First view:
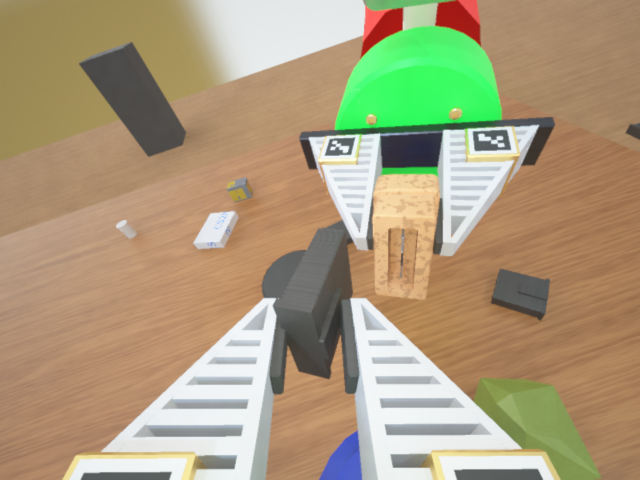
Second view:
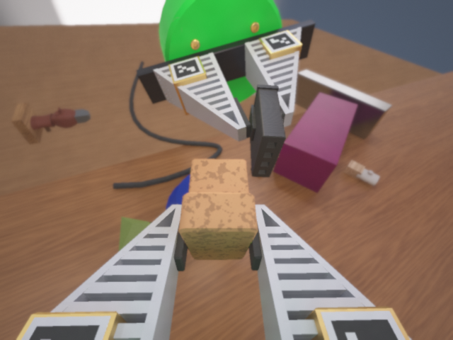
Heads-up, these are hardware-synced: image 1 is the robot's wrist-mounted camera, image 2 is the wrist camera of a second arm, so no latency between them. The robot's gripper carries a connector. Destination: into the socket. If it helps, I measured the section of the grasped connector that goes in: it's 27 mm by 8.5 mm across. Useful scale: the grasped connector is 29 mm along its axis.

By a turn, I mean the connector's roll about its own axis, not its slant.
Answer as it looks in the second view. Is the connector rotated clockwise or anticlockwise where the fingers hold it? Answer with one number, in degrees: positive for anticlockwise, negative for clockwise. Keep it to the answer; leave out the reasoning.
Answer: -10.1
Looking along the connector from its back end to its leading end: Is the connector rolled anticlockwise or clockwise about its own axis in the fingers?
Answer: anticlockwise
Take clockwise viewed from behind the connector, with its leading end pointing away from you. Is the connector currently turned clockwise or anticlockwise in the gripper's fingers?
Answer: anticlockwise
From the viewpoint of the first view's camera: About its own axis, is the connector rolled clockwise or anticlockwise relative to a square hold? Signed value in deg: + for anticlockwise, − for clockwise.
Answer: 10.1
